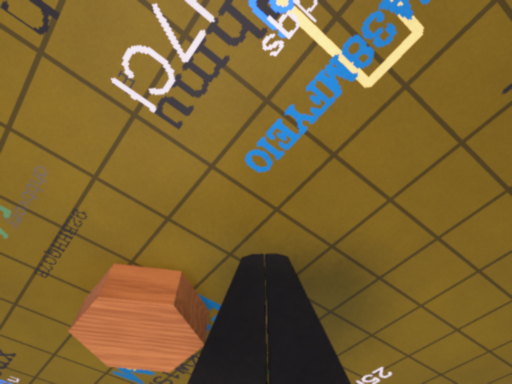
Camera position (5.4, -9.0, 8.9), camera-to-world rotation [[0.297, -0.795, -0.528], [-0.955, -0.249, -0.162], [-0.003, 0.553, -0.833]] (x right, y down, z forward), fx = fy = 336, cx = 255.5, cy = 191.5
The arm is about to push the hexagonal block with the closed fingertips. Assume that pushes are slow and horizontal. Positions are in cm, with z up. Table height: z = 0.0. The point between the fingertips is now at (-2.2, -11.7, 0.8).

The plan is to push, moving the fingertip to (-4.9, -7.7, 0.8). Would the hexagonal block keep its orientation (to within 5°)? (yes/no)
no
